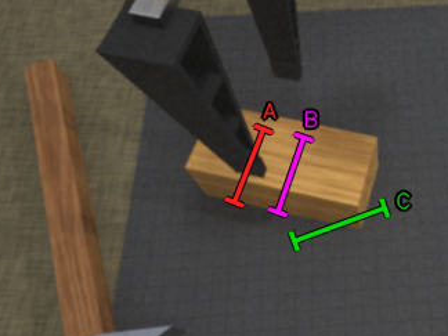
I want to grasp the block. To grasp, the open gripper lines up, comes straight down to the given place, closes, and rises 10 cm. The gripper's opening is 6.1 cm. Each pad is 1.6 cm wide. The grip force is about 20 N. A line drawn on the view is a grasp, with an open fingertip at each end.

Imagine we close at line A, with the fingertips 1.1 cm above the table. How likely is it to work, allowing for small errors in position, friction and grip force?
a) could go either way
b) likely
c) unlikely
b
